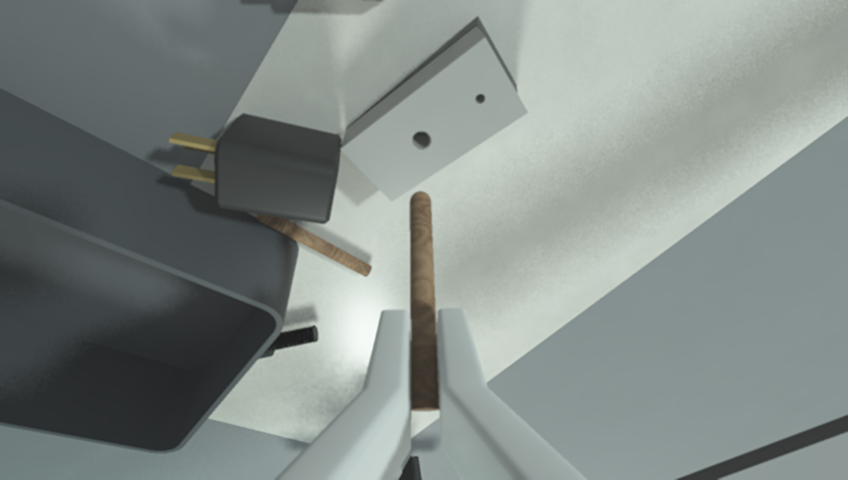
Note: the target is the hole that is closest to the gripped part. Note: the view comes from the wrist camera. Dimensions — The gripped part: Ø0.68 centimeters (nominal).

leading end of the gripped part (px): [420, 193]
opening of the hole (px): [421, 140]
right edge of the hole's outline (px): [430, 140]
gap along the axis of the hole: 34 mm
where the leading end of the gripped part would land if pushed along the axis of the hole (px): [417, 145]
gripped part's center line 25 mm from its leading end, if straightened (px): [422, 245]
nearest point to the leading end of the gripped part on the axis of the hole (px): [424, 188]

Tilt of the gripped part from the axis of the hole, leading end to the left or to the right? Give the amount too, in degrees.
1 degree right

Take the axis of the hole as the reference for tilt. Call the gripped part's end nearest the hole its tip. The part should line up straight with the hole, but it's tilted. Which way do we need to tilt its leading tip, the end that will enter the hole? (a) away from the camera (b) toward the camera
a

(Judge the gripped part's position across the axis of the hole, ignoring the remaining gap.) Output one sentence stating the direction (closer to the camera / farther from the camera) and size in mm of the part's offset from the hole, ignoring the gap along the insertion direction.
The part is 2 mm farther from the camera.

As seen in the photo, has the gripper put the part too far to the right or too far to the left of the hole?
It has put it too far to the left.
